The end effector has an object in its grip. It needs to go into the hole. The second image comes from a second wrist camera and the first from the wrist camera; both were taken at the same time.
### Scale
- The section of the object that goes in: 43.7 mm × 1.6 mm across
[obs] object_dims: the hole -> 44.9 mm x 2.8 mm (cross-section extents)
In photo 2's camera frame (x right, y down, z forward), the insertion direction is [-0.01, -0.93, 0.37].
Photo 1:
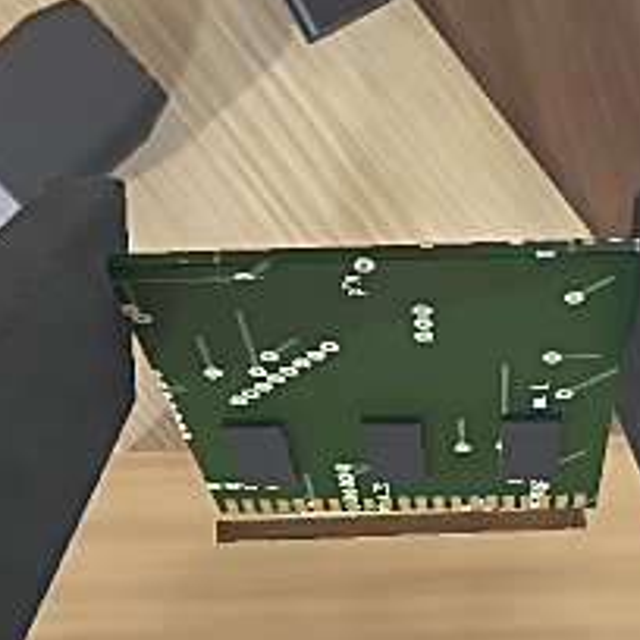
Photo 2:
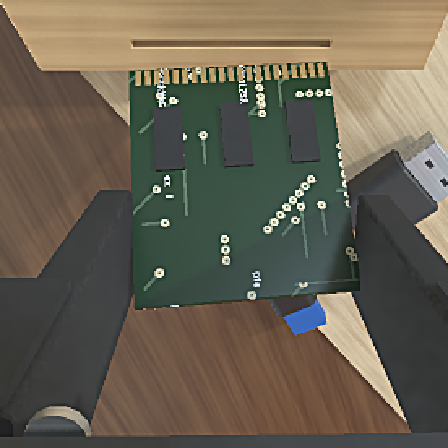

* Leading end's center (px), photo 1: (406, 504)
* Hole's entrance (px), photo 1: (401, 523)
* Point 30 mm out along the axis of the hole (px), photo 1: (410, 411)
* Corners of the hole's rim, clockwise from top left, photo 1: (216, 519), (584, 505), (587, 527), (215, 541)
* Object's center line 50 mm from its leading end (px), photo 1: (370, 265)
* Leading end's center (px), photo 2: (229, 67)
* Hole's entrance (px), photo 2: (231, 44)
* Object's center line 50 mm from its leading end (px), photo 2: (249, 289)
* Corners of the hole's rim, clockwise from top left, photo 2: (130, 40), (331, 40), (330, 47), (132, 48)
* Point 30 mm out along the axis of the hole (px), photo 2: (229, 166)
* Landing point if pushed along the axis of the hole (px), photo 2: (229, 44)
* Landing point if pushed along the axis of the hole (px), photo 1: (405, 524)

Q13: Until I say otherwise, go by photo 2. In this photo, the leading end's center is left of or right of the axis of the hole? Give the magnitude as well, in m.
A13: Left, 0.0004 m

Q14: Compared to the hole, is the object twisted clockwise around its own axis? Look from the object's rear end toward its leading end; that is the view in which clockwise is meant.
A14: Yes

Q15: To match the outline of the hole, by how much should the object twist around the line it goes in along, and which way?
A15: Anticlockwise, 3°.

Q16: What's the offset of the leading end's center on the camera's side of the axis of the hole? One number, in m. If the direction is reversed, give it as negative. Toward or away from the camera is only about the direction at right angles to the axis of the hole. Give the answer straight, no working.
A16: 0.0001

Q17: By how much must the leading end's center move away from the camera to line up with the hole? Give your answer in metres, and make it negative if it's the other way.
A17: 0.0001

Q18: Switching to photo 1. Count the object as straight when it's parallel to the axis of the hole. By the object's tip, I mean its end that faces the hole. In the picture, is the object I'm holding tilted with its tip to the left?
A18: No

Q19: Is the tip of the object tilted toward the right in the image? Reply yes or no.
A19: yes
